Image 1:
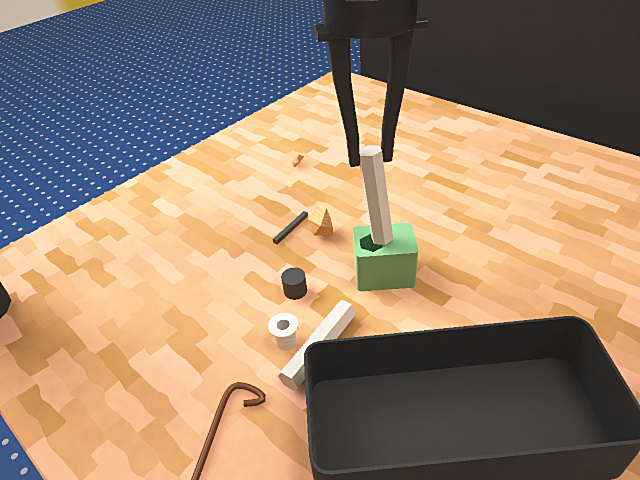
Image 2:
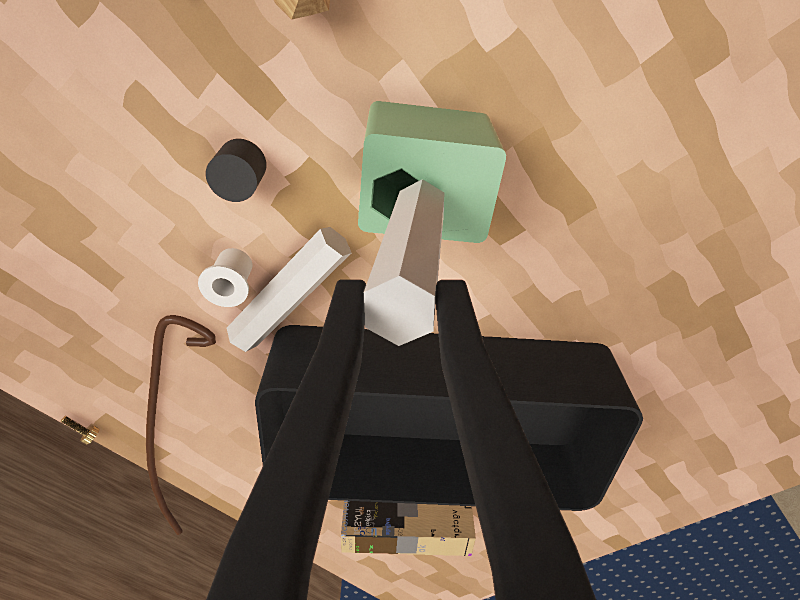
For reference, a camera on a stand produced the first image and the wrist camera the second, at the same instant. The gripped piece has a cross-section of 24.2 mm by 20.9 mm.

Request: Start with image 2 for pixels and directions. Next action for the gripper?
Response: Swing the gripped piece's rear end 6° right and 8° farther from the camera, pivoting on its tip. Turn it 6° clockwise, as seen from its rear end. Shift the gripped piece 11.0 mm left and 1.8 mm closer to the camera. Then push it straight in.
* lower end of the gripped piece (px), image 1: (382, 238)
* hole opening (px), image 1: (371, 242)
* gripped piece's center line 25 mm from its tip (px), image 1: (379, 219)
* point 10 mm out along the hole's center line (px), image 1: (371, 235)
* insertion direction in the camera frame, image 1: [0.07, 0.74, 0.66]
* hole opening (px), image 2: (398, 197)
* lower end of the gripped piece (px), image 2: (421, 204)
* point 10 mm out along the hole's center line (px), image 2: (398, 206)
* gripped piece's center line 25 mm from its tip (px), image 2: (417, 222)
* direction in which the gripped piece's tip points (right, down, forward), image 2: [0.10, -0.47, 0.88]
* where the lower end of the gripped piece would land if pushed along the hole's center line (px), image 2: (421, 199)
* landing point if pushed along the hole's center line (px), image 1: (382, 241)
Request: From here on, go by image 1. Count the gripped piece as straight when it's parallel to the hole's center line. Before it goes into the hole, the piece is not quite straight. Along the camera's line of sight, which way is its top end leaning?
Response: Away from the camera
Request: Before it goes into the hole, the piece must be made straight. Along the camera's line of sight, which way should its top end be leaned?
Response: Toward the camera
